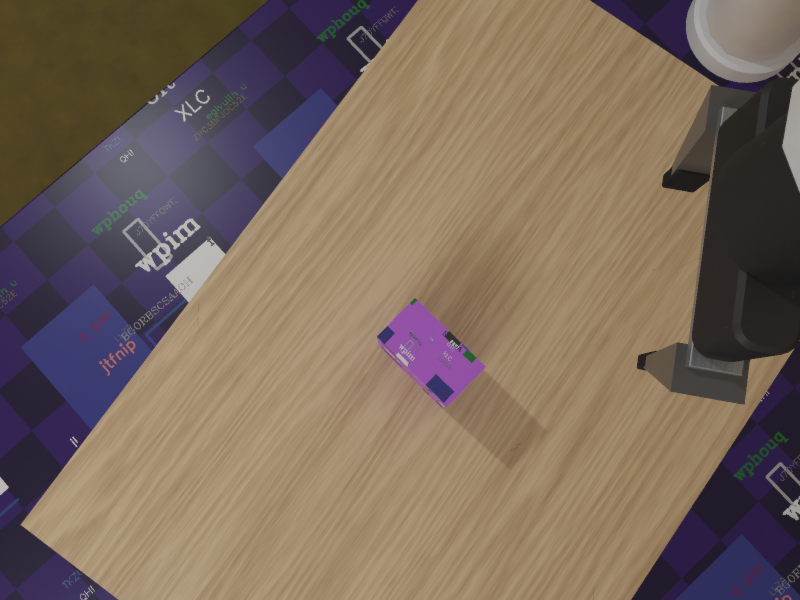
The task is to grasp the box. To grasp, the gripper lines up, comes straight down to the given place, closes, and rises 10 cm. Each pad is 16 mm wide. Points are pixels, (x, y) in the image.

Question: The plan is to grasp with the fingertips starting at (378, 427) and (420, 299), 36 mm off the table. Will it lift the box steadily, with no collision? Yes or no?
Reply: Yes
